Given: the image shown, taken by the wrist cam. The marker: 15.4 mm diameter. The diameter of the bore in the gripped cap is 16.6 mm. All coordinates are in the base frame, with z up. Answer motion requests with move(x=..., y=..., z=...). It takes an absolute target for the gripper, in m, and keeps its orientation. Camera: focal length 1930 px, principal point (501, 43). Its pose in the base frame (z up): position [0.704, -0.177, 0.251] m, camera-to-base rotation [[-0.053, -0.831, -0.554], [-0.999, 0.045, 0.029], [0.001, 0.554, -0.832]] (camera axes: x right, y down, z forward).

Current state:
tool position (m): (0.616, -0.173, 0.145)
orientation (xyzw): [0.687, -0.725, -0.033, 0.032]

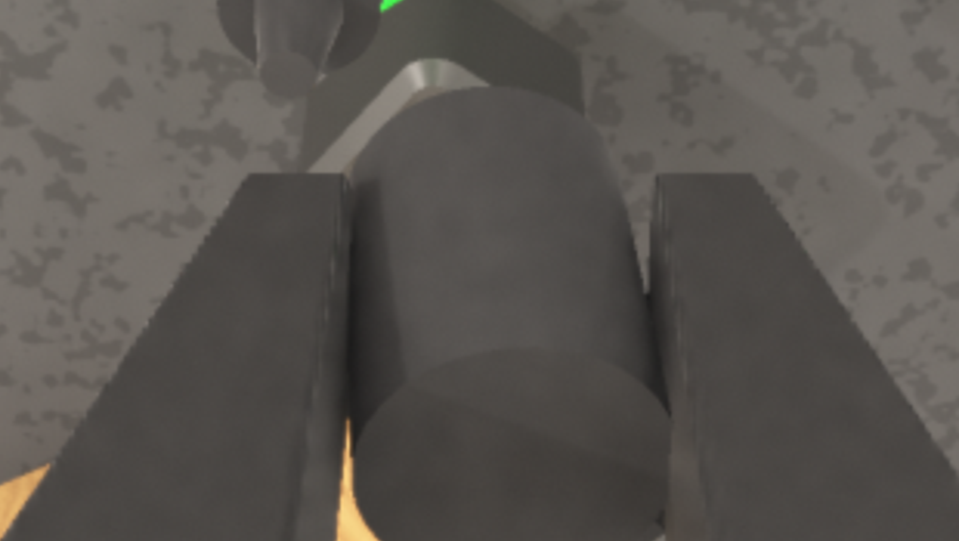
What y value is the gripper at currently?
-0.173 m
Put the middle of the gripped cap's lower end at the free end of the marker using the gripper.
move(x=0.617, y=-0.157, z=0.130)
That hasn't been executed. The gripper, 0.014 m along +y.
move(x=0.616, y=-0.159, z=0.145)
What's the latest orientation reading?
[0.687, -0.725, -0.033, 0.032]
